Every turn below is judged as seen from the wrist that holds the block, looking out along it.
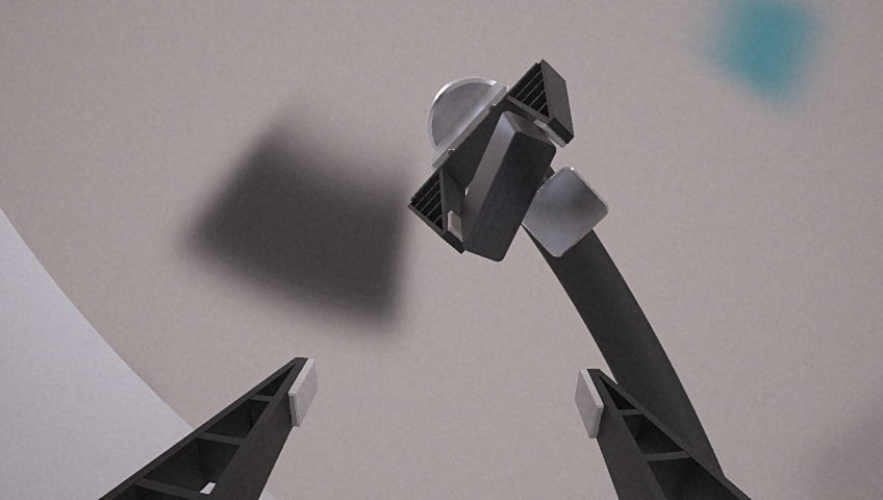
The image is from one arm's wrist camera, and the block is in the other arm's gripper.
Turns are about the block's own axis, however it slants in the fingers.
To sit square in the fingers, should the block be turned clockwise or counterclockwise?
counterclockwise
